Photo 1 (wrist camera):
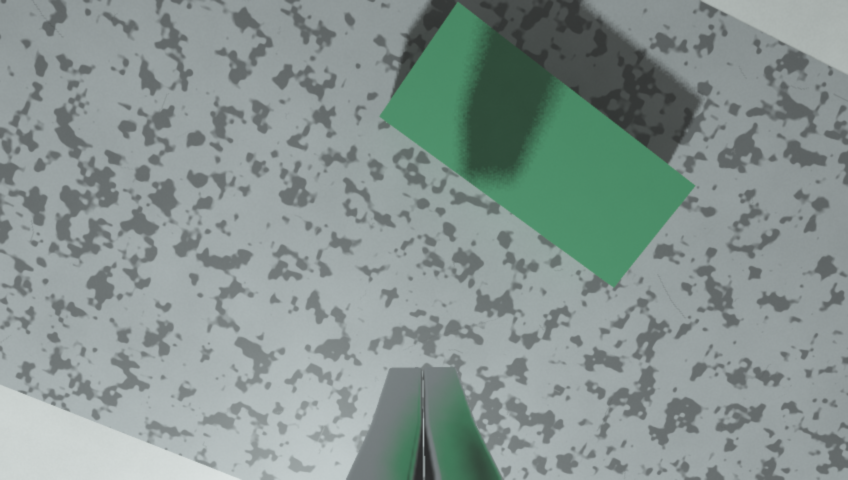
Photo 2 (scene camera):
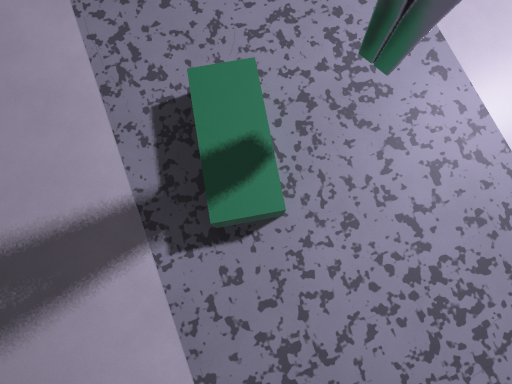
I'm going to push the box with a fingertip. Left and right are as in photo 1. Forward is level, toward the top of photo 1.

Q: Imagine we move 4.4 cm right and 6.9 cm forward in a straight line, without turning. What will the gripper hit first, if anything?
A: Nothing
